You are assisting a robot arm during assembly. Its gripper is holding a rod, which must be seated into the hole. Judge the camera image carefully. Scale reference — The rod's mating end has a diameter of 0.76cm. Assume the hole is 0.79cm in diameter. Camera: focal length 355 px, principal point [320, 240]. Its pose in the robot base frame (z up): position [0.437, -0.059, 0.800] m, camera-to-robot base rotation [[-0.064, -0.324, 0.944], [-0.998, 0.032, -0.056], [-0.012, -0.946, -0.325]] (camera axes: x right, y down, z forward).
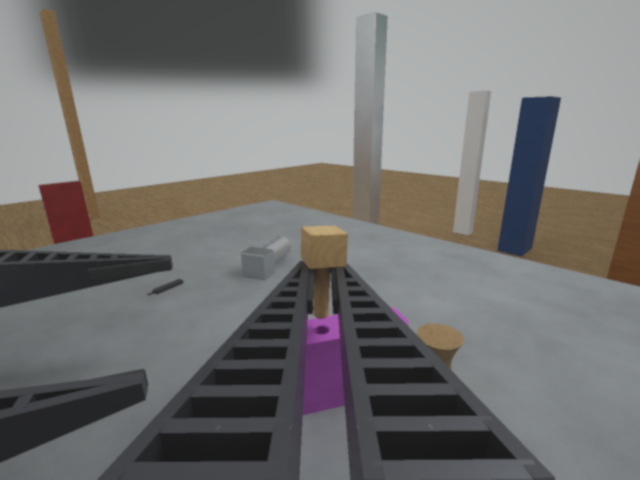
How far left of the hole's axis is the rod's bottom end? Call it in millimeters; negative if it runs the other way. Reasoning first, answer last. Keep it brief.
Tip at [321, 317], hole at [321, 329]
Gap along the axis ≈ 7.1 mm
Pushed straight in, it lands at [321, 329]
Its miss has a component of 0.0 px right
Scale that way ≈ 1.99 px/mm
Offset = 0.0 / 1.99 = 0.0 mm
Final answer: 0.0
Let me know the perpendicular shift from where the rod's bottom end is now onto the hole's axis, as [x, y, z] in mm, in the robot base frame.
[0.0, 0.0, 0.0]
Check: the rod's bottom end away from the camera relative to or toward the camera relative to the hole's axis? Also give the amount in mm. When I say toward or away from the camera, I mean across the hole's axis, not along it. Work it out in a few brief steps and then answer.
Tip at [321, 317], hole at [321, 329]
Gap along the axis ≈ 7.1 mm
Pushed straight in, it lands at [321, 329]
Its miss has a component of 0.0 px away from the camera
Scale that way ≈ 1.12 px/mm
Offset = 0.0 / 1.12 = 0.0 mm
Final answer: 0.0 mm
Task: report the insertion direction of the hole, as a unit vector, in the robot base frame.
[0.00, 0.00, -1.00]
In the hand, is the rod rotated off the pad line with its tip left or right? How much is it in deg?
Left, 2 degrees
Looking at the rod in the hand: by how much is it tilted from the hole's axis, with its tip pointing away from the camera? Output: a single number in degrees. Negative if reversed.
-5
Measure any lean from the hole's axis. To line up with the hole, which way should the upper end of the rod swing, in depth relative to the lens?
Toward the lens
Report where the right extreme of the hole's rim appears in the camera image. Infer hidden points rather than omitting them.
[329, 329]
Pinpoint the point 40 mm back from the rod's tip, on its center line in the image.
[323, 238]
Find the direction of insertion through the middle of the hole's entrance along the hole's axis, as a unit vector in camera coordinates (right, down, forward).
[0.01, 0.95, 0.33]
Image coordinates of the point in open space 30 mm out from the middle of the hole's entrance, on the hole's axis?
[320, 274]
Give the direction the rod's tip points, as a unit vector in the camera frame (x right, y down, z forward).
[-0.03, 0.97, 0.24]
